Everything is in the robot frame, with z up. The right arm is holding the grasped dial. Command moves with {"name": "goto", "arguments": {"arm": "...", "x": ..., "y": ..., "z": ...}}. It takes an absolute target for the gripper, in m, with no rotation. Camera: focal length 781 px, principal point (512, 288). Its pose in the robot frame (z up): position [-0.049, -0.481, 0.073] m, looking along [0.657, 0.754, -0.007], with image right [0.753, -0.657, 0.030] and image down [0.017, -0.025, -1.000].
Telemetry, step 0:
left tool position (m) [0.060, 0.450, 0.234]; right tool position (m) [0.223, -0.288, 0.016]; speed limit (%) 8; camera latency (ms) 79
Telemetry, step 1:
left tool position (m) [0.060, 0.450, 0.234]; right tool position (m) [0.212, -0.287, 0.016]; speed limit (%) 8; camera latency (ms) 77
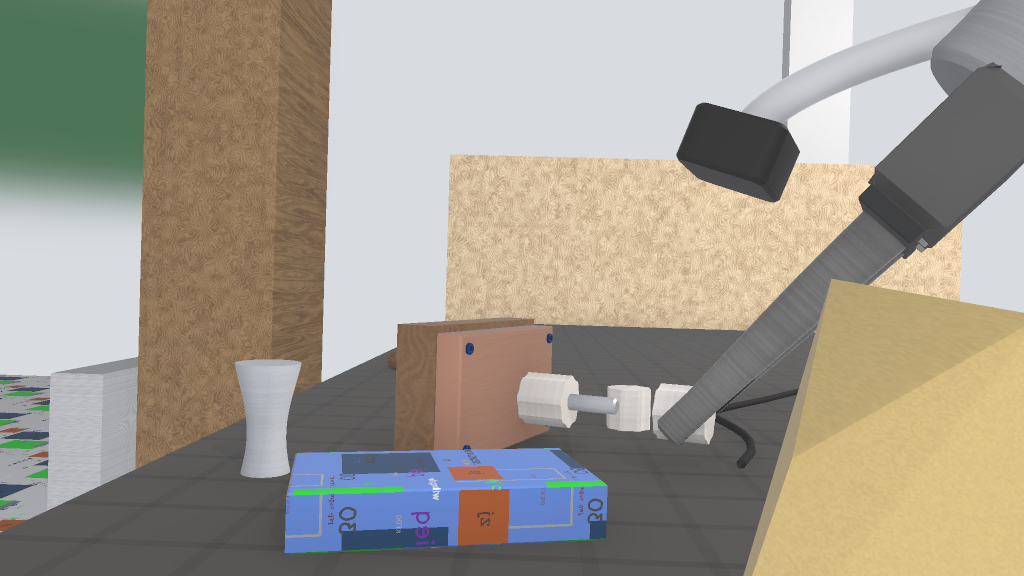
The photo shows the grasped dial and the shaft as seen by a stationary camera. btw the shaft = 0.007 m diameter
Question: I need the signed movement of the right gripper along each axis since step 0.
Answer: [-0.011, 0.001, 0.000]
